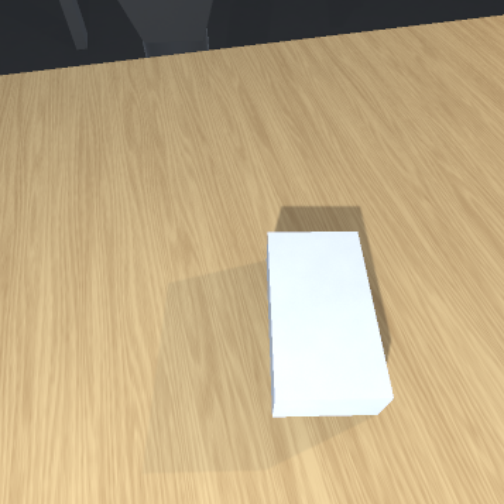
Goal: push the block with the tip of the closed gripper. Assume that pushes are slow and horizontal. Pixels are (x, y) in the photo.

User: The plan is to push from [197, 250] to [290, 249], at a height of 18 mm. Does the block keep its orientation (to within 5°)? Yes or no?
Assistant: No

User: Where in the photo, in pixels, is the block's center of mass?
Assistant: [318, 316]

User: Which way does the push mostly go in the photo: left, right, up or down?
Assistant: right
